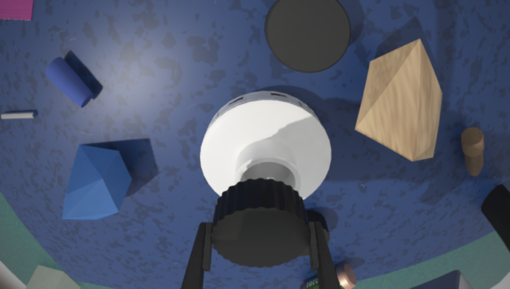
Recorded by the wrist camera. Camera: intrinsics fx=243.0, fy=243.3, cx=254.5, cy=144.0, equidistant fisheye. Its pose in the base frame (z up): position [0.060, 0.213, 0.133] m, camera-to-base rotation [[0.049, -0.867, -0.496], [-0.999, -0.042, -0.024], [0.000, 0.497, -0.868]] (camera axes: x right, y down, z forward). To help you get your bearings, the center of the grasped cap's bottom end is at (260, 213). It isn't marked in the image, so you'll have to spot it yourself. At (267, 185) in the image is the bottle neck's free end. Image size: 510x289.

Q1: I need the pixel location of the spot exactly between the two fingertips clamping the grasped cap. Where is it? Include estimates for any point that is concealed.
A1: (260, 225)
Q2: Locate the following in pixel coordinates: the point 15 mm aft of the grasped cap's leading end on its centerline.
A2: (260, 238)
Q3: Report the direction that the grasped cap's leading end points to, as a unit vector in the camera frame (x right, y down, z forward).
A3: [0.00, -0.50, 0.87]
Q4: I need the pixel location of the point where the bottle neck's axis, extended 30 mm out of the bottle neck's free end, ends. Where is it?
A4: (270, 229)
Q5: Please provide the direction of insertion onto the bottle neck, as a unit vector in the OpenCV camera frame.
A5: [0.00, -0.50, 0.87]
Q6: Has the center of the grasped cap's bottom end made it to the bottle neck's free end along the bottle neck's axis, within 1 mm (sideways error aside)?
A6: No
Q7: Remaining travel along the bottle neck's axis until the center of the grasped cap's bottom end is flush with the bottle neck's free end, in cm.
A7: 2.0 cm
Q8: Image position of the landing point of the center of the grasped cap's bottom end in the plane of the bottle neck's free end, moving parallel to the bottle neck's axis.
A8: (259, 186)
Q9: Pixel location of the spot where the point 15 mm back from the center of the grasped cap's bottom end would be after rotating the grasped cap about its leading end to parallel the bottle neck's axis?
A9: (260, 238)
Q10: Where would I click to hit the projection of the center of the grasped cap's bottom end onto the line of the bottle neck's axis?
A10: (269, 212)
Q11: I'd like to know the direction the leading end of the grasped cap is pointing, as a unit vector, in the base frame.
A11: [0.00, 0.00, -1.00]
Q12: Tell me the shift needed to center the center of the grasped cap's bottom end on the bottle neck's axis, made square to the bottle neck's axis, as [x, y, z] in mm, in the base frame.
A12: [0.9, -4.2, 0.0]
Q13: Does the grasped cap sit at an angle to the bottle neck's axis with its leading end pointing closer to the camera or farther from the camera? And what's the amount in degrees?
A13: 0°
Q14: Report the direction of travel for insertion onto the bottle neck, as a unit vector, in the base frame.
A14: [0.00, 0.00, -1.00]
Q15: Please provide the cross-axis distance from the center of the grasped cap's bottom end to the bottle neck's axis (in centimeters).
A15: 0.4 cm
